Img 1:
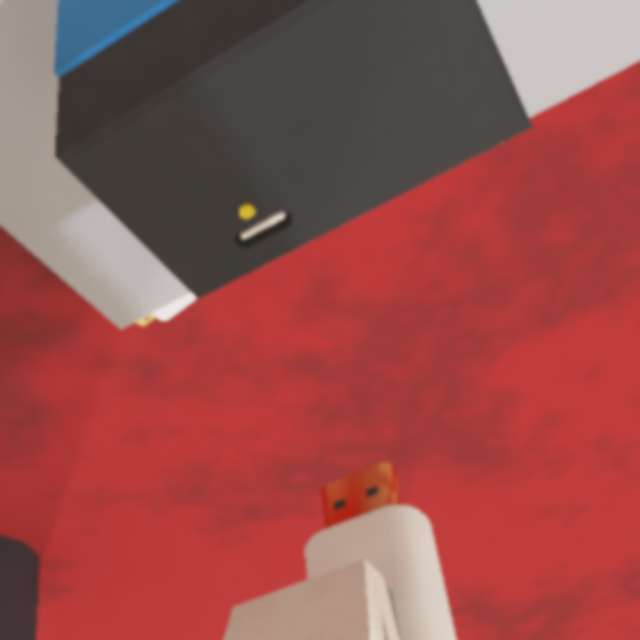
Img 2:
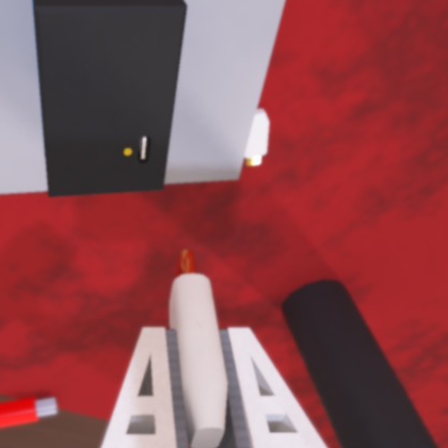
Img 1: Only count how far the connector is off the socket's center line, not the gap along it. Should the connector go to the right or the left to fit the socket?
It should go to the left.
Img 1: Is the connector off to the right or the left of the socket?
It's off to the right.
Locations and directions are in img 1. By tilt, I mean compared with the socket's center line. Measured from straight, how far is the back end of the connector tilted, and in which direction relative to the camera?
7°, toward the camera
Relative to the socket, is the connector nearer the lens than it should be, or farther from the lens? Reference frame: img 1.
Nearer
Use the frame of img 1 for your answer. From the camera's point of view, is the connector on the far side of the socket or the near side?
The near side
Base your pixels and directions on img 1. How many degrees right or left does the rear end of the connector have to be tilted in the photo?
3° right.
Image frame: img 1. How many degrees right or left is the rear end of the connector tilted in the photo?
3° left.
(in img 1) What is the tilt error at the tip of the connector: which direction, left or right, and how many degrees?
Right, 3°
